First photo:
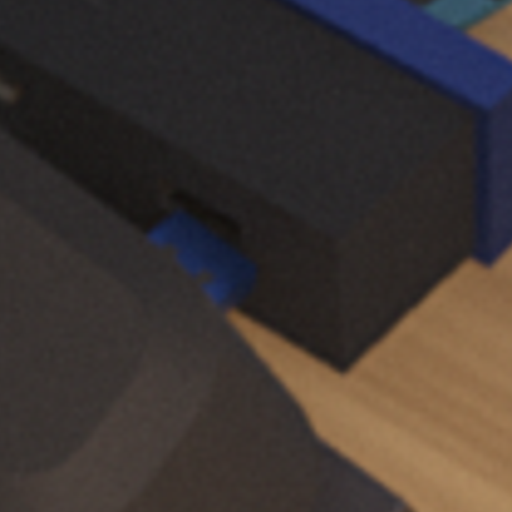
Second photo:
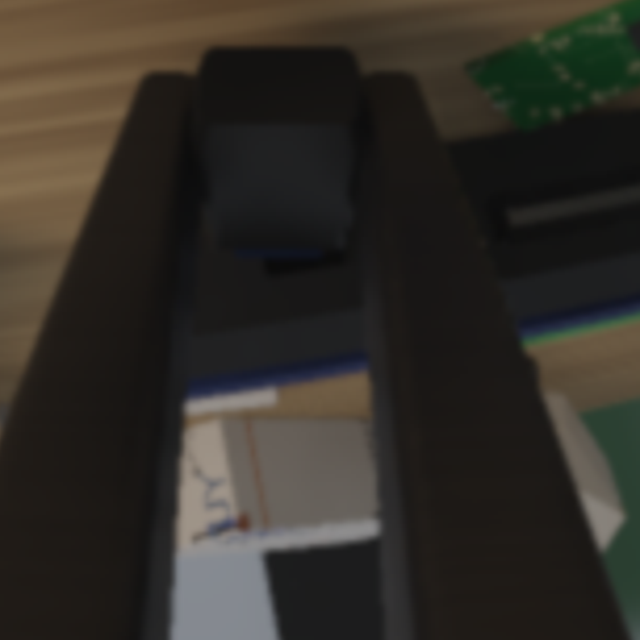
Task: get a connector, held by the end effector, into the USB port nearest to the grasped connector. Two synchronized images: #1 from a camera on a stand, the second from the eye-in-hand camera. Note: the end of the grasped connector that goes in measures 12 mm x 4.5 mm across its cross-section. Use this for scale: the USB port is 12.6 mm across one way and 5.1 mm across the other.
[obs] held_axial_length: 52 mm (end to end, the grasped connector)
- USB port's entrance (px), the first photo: (200, 214)
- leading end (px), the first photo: (216, 248)
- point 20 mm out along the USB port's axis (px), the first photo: (85, 316)
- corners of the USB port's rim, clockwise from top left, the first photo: (157, 174), (241, 223), (243, 255), (160, 205)
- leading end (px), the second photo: (278, 242)
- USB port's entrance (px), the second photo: (307, 253)
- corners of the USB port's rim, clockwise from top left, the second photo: (260, 244), (347, 229), (355, 262), (266, 277)
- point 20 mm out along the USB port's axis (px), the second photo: (313, 201)
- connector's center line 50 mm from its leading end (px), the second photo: (278, 91)
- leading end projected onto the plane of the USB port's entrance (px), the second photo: (278, 246)
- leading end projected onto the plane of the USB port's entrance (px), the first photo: (226, 240)
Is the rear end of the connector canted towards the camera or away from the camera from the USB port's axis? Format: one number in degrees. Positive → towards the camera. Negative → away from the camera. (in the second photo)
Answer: 2
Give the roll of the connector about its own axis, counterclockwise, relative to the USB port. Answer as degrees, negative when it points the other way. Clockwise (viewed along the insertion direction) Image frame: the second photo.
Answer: -10
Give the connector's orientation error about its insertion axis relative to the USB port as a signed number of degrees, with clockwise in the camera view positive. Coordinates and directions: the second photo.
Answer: 10°
